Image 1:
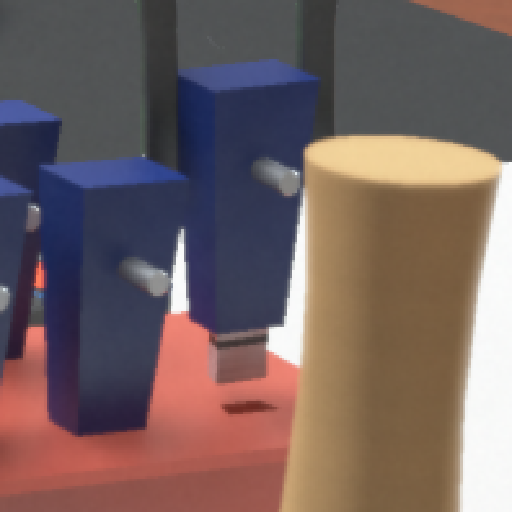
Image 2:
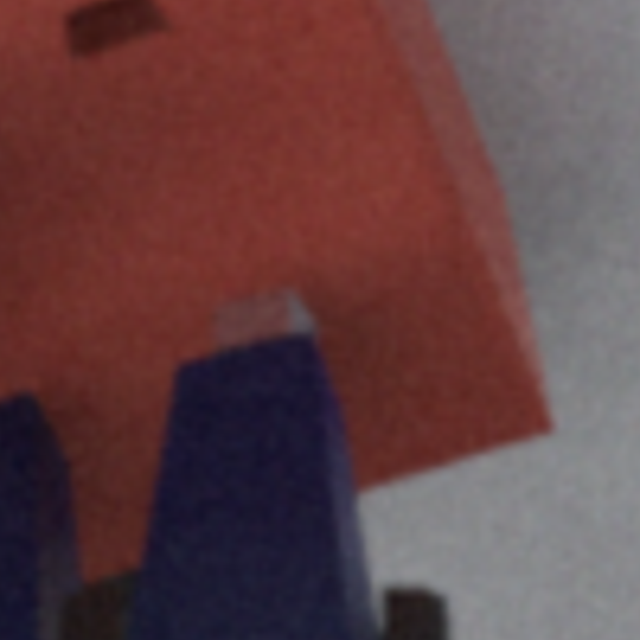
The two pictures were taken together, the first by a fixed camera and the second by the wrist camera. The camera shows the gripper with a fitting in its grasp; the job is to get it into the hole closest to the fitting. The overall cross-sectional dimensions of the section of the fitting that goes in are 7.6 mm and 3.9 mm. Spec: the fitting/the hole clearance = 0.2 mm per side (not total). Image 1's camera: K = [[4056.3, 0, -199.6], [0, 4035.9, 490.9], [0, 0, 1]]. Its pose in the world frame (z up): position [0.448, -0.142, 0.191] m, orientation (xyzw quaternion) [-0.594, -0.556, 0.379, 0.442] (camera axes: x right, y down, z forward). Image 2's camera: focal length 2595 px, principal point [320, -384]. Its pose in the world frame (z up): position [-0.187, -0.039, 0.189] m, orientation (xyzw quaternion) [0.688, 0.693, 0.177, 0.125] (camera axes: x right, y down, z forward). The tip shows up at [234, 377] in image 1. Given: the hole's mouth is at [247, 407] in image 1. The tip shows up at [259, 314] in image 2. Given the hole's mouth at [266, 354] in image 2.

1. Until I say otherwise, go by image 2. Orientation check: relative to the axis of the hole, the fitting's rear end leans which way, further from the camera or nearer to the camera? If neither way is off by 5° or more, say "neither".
neither
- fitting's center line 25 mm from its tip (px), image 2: [260, 569]
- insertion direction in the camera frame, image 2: [-0.07, -0.42, 0.91]
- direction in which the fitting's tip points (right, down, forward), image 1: [0.00, 0.94, 0.34]
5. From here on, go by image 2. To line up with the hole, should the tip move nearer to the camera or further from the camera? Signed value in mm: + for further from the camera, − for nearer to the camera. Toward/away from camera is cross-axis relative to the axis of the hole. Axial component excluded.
6
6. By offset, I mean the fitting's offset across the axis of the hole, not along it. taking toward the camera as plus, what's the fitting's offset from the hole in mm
+6 mm
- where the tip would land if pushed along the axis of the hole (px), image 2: [258, 294]
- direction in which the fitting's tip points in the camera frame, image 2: [-0.02, -0.43, 0.90]
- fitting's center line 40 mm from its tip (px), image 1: [244, 85]
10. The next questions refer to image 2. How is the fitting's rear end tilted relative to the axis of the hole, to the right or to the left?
left
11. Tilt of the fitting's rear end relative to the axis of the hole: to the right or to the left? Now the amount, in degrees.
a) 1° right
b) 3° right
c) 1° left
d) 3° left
d
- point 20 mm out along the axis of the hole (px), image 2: [281, 547]
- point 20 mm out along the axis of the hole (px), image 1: [259, 261]
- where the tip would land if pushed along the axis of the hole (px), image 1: [233, 394]
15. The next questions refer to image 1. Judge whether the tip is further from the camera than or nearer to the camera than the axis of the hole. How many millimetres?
further, 5 mm
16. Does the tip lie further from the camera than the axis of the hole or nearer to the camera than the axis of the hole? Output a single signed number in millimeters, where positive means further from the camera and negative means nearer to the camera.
5
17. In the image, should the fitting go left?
No
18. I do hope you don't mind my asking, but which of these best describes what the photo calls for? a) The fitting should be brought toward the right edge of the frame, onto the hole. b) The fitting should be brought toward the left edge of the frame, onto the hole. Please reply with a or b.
a
